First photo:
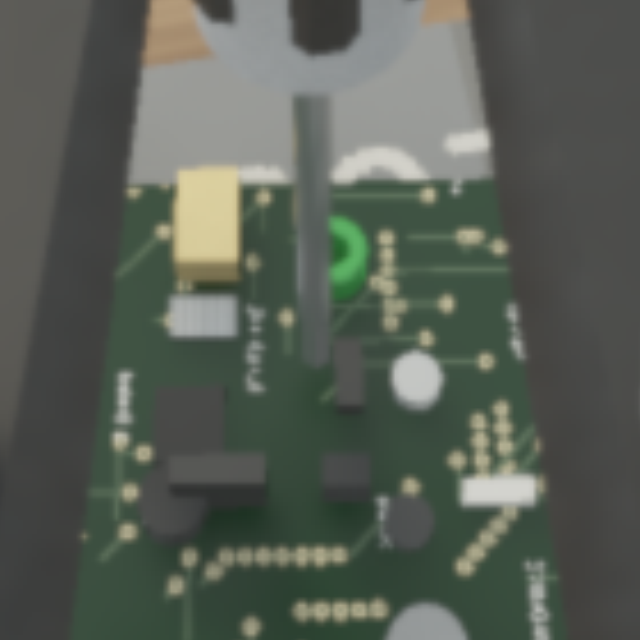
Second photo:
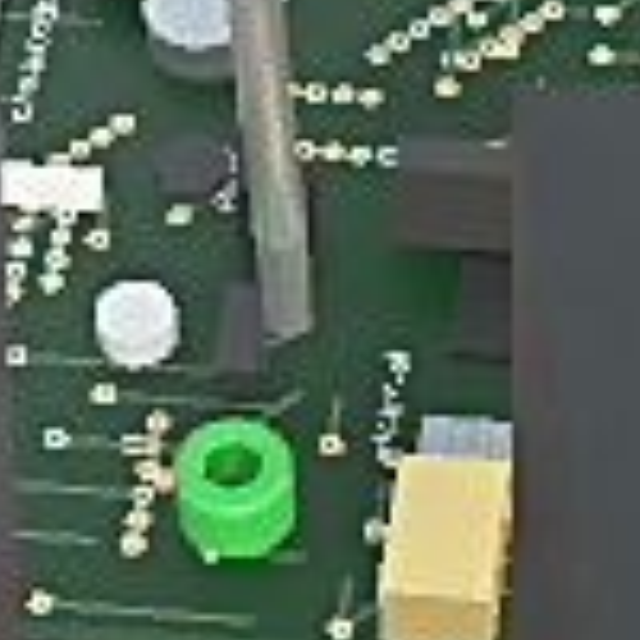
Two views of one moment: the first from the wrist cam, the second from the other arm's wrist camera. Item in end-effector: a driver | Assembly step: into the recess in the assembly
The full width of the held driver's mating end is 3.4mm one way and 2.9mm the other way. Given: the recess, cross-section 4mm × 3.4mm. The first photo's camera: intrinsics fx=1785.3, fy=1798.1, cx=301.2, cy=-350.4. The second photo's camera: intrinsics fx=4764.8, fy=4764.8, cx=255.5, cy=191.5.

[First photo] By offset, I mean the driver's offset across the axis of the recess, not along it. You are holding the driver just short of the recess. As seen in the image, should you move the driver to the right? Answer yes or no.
Yes
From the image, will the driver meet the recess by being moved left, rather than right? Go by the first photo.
No
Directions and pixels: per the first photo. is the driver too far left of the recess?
yes
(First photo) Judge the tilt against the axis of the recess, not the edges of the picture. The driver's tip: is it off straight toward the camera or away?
Toward, by 3°.
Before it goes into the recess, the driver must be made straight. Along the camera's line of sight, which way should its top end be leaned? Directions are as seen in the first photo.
Toward the camera
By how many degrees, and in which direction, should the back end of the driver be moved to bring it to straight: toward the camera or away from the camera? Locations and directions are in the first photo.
3°, toward the camera
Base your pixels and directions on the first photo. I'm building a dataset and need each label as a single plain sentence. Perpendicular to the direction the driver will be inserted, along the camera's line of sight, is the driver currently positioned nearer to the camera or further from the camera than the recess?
It is positioned nearer to the camera.
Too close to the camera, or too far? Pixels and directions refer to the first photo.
Too close.
